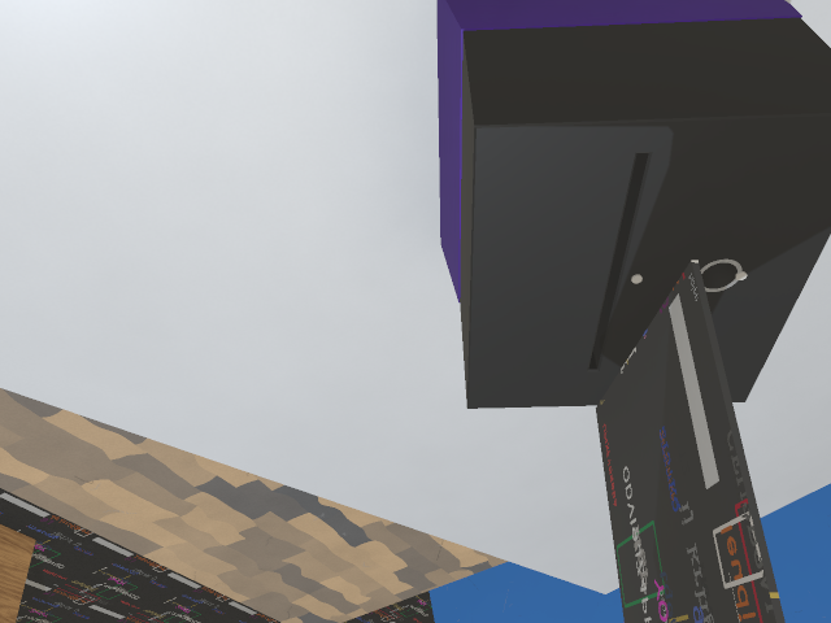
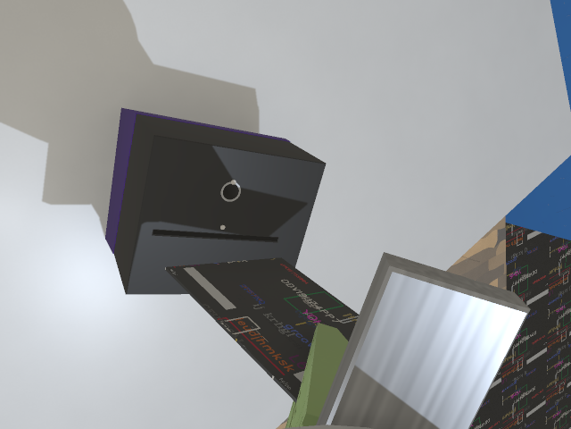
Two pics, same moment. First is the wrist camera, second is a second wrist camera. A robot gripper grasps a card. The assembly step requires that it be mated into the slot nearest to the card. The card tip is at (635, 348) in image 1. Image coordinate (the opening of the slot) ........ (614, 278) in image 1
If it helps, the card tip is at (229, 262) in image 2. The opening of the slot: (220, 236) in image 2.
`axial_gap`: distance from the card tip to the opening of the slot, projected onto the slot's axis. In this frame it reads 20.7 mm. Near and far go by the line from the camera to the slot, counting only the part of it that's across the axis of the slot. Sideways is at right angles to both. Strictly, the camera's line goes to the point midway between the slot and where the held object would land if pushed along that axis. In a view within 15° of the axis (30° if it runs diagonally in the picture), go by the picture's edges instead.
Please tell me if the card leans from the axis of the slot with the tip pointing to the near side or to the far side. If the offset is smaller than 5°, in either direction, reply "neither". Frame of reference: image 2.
near side

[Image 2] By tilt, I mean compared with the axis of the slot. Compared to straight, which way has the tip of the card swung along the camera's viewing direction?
Toward the camera

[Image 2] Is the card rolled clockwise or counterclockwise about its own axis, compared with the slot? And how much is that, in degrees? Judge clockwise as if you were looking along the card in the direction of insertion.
clockwise, 2°

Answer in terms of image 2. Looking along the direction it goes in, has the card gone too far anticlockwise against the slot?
No
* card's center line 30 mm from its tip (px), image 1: (668, 534)
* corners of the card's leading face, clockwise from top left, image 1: (687, 264), (694, 264), (601, 405), (597, 405)
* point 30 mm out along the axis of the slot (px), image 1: (653, 405)
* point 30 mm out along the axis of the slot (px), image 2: (246, 271)
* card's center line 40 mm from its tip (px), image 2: (300, 322)
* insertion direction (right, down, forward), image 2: [-0.43, -0.39, 0.81]
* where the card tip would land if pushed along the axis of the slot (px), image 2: (212, 238)
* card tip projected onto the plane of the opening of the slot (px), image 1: (610, 266)

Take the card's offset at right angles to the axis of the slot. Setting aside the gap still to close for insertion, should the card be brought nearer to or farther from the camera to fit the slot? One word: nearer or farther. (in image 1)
farther

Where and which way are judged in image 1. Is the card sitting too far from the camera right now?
No
